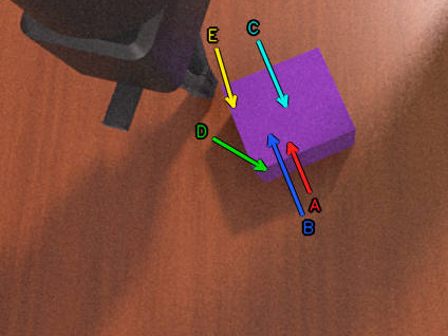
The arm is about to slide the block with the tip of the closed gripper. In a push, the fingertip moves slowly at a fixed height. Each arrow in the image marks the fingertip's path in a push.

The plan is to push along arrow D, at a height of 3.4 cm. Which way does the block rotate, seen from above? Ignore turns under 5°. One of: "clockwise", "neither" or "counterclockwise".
counterclockwise
